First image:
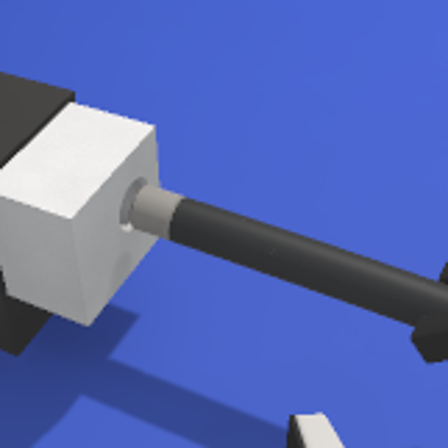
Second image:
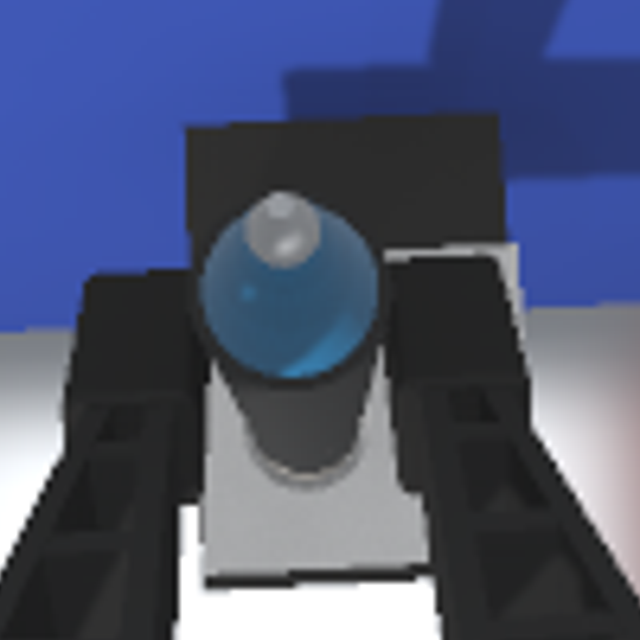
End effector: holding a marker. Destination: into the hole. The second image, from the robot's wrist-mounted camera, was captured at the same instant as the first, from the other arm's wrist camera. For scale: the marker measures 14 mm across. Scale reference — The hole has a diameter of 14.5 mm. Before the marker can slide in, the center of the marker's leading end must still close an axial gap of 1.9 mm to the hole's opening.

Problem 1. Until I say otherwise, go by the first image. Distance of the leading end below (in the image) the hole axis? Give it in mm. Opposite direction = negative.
0
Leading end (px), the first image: [139, 206]
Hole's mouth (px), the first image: [134, 204]
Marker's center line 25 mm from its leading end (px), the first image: [214, 231]
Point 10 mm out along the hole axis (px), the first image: [163, 214]
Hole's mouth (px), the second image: [306, 429]
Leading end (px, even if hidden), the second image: [307, 428]
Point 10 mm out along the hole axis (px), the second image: [305, 422]
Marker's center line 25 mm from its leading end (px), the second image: [305, 411]
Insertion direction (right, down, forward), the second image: [-0.04, 0.19, 0.98]
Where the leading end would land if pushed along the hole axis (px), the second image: [307, 429]
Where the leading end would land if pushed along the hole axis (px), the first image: [134, 204]
